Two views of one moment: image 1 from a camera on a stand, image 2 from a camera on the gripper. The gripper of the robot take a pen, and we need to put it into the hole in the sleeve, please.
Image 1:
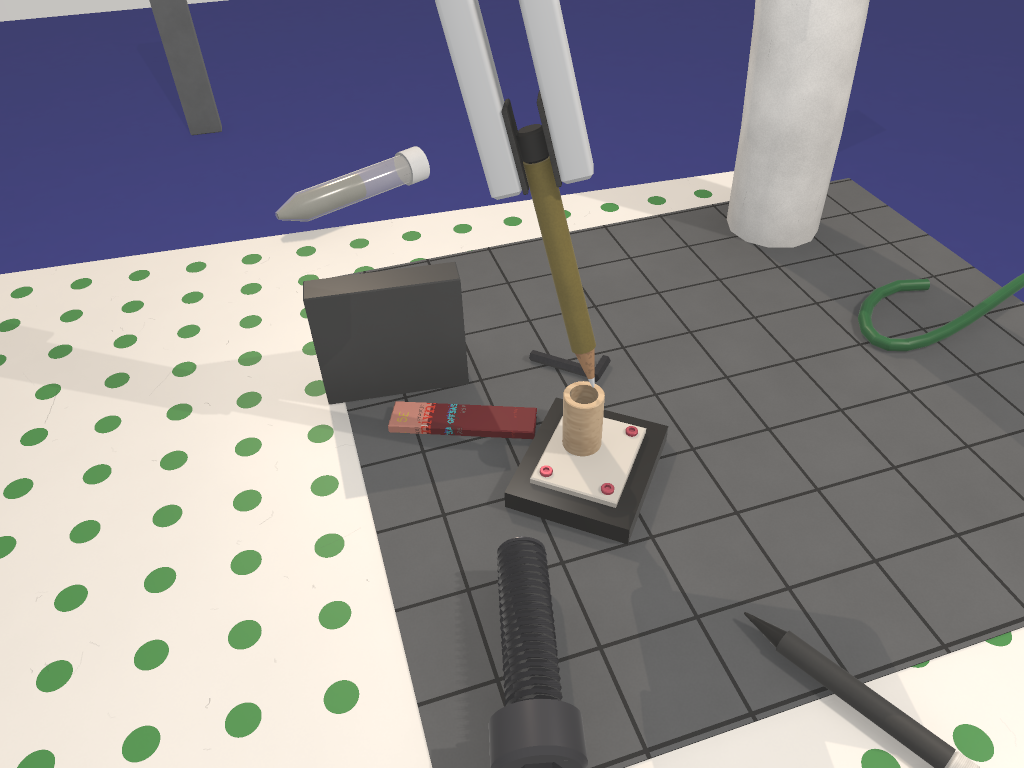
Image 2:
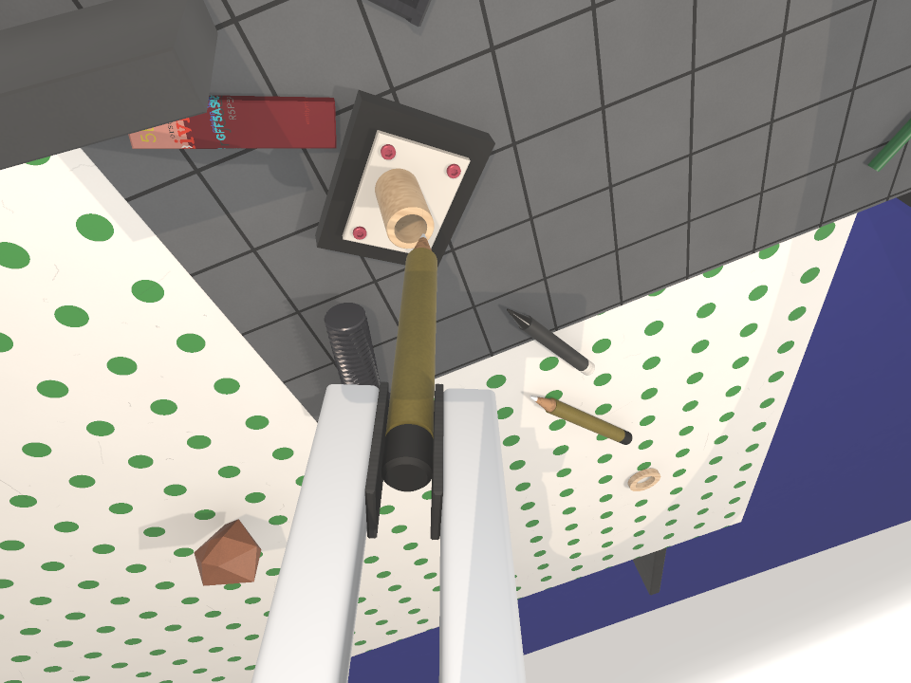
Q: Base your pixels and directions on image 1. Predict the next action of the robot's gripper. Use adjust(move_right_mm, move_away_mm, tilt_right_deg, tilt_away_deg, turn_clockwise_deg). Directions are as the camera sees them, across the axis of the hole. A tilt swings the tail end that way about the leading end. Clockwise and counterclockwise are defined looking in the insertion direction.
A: adjust(-3.8, -0.2, 14, -7, 0)
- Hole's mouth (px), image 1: (584, 394)
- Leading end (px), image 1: (593, 386)
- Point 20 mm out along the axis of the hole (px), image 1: (585, 358)
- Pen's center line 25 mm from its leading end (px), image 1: (581, 337)
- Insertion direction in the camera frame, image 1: [0.03, 0.75, 0.66]
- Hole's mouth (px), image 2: (410, 229)
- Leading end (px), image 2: (423, 234)
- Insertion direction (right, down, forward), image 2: [-0.24, -0.68, 0.69]
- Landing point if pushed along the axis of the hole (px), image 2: (421, 228)
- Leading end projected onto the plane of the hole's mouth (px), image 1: (593, 394)
